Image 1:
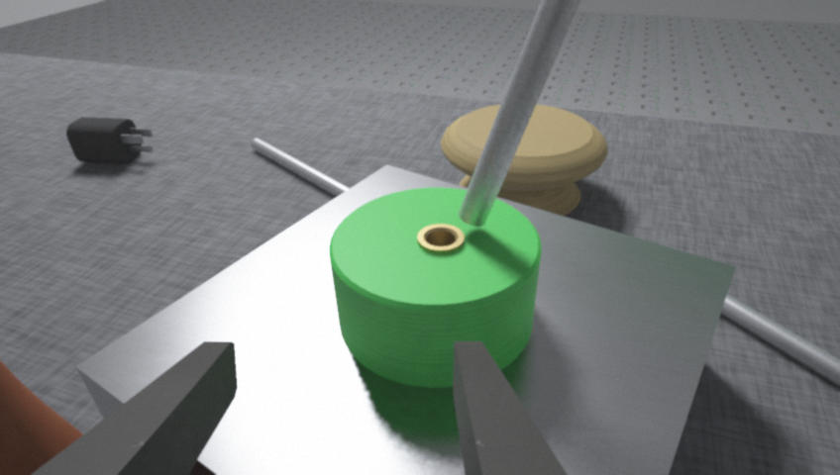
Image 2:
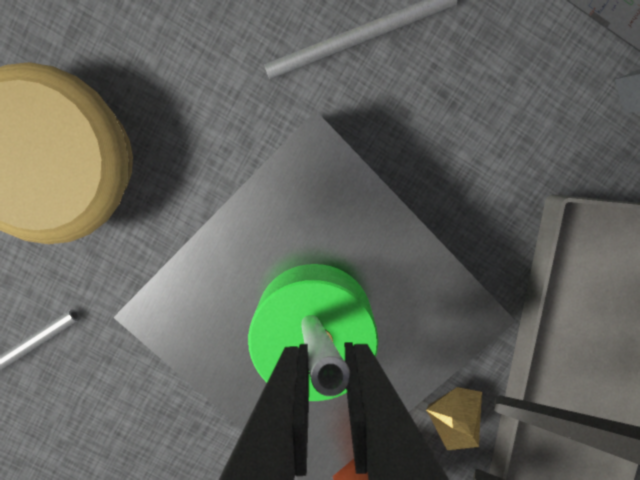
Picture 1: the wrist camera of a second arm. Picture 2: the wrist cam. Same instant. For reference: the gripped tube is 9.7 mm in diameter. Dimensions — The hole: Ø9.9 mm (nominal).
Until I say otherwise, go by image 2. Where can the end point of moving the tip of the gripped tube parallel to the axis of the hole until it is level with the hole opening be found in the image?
(310, 321)
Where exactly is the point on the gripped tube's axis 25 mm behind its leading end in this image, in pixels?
(312, 329)
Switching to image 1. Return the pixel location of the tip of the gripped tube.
(471, 217)
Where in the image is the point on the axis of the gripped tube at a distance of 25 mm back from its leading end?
(498, 152)
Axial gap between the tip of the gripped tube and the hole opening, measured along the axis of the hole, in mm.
3.0 mm
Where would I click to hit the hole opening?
(440, 236)
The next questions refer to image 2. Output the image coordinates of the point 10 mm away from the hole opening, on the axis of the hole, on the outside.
(318, 350)
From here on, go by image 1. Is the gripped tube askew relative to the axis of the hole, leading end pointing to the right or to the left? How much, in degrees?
18 degrees left
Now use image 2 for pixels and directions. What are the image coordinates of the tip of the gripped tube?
(310, 324)
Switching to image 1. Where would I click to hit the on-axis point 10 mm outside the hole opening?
(440, 210)
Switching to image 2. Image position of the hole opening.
(318, 342)
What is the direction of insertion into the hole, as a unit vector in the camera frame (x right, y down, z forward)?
[0.01, -0.21, 0.98]
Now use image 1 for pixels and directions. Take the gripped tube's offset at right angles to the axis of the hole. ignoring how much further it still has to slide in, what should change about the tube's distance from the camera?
make it closer
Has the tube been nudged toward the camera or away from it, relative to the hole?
Away from it
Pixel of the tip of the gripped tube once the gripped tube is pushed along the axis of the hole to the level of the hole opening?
(471, 225)
